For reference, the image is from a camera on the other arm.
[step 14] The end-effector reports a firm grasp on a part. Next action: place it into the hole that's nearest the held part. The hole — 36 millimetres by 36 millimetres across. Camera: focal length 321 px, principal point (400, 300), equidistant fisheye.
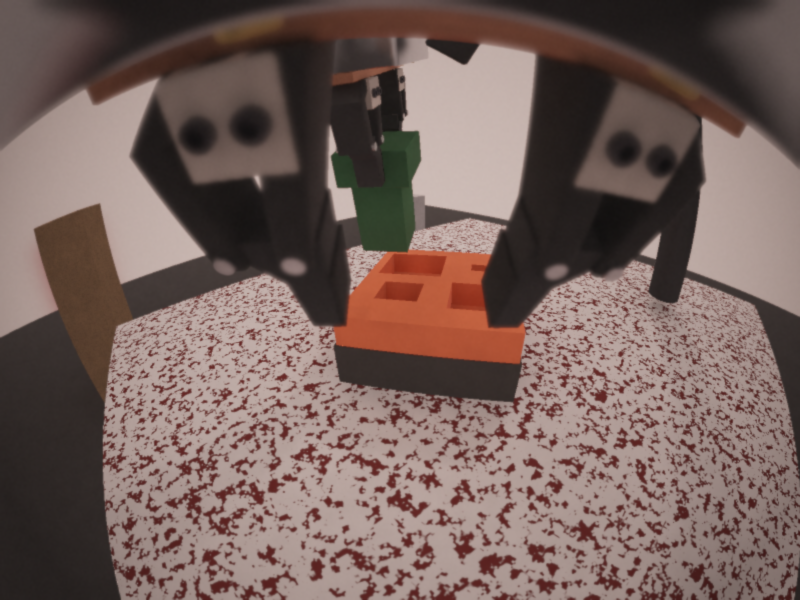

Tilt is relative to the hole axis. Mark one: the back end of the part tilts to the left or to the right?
left

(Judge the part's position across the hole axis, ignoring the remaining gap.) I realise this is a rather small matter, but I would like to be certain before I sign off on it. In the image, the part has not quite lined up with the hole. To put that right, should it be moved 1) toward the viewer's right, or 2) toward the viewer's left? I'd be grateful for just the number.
1

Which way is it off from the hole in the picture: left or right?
Left

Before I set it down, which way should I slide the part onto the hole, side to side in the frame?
Right

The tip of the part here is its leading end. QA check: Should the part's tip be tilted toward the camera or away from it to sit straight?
The tip should be tilted 17.9° toward the camera.

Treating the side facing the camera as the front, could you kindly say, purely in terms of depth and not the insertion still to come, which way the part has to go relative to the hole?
Toward the front

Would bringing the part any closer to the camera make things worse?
No
